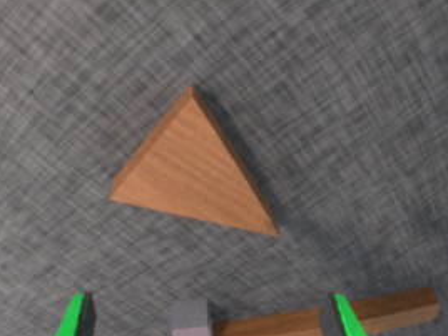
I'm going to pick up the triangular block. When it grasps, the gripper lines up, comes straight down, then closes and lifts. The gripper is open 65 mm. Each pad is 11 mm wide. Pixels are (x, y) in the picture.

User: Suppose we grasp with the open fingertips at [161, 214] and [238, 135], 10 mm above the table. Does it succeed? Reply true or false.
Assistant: true
